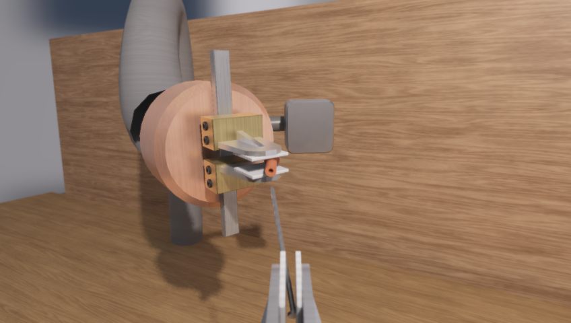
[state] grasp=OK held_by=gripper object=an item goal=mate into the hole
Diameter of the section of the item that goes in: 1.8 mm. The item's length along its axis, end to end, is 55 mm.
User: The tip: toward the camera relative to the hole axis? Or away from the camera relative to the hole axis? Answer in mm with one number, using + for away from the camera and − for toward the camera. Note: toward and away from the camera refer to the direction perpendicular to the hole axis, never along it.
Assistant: 2.6
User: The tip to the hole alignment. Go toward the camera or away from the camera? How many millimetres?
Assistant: Toward, 2.6 mm
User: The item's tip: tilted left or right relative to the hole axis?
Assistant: Left
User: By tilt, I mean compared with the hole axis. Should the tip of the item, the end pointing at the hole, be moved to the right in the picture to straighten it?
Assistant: Yes
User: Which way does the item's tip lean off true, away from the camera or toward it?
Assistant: Toward
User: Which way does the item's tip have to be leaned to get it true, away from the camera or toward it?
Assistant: Away
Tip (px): [271, 185]
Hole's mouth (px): [270, 171]
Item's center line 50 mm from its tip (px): [291, 299]
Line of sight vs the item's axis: 47.7 degrees
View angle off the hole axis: 16.0 degrees
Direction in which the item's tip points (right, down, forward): [-0.16, -0.68, 0.72]
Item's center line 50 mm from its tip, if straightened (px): [268, 241]
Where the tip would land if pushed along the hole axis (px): [272, 176]
